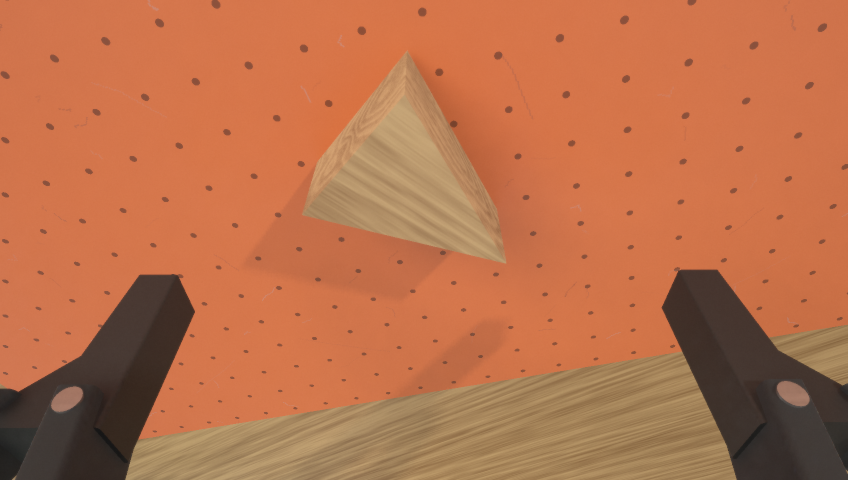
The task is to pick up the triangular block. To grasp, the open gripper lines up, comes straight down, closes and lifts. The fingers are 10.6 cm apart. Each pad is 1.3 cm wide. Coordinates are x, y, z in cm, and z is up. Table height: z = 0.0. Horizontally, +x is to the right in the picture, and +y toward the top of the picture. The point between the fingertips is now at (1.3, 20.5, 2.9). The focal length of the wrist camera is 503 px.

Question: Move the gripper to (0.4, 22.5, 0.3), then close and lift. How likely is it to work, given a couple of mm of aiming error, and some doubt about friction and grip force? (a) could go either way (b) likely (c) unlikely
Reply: a

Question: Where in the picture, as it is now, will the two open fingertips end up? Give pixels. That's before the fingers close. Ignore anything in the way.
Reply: (159, 152) and (615, 147)

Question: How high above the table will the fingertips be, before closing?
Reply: 0.3 cm

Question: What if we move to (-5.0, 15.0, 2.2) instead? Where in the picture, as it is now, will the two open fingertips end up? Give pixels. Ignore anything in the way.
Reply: (43, 399) and (392, 397)
